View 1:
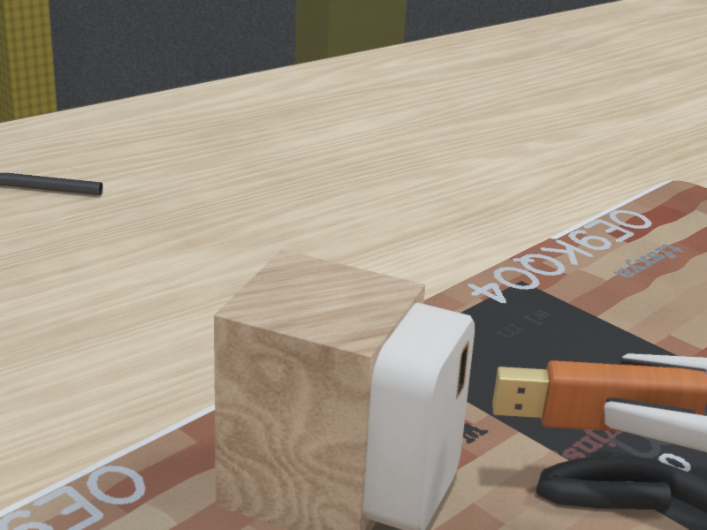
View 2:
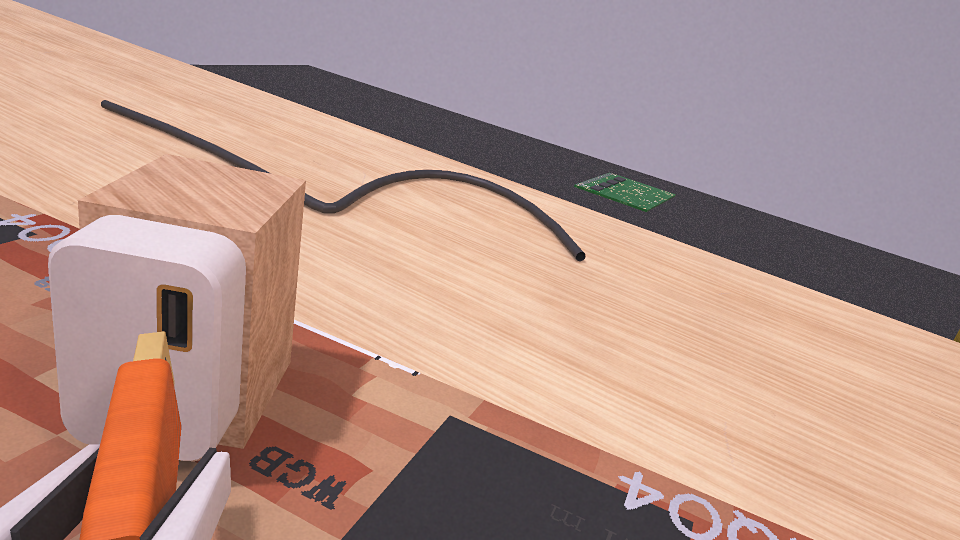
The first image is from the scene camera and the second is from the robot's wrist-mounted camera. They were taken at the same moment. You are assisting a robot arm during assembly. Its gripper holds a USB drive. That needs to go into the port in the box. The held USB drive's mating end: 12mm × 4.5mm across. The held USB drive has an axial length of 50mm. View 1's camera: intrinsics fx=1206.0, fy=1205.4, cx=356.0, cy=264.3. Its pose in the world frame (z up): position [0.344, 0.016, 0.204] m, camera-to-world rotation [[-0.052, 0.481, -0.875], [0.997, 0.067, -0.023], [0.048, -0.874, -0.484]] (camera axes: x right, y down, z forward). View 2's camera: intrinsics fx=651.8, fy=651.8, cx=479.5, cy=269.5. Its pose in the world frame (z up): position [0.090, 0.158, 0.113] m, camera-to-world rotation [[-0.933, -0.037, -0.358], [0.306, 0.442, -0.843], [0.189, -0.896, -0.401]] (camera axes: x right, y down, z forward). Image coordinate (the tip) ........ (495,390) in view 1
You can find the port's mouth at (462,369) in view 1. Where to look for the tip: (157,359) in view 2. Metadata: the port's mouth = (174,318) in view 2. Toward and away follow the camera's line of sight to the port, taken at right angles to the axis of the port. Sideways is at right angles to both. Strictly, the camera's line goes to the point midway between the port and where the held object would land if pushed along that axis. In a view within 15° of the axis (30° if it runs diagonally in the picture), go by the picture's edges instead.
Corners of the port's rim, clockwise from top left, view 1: (468,343), (463,385), (457,396), (461,353)
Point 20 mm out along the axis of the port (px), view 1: (542,391)
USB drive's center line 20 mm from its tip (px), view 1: (578,395)
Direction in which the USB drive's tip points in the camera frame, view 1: [-1.00, -0.06, 0.00]
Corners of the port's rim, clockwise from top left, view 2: (161,288), (187,293), (187,348), (162,343)
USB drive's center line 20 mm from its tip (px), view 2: (146,428)
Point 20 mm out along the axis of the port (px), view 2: (121,375)
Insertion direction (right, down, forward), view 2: [0.02, -0.40, 0.91]
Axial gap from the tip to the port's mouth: 9 mm
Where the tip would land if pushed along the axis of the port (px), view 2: (177,336)
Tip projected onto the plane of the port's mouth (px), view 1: (461,381)
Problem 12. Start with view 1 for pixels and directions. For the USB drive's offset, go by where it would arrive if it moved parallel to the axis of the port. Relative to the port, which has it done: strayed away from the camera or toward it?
away
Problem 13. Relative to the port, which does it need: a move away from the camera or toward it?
toward
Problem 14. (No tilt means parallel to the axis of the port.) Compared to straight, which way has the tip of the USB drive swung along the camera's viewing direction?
Toward the camera
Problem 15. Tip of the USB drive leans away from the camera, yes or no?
No
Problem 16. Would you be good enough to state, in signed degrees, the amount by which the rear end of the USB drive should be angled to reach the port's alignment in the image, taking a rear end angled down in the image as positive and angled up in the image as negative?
+11.5°
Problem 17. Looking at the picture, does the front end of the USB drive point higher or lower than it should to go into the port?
lower
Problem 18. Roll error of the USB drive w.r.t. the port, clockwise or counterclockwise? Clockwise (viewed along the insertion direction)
Counterclockwise
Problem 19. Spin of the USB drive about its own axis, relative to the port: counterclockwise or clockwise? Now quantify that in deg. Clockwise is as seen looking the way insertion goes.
Counterclockwise, 7.7°
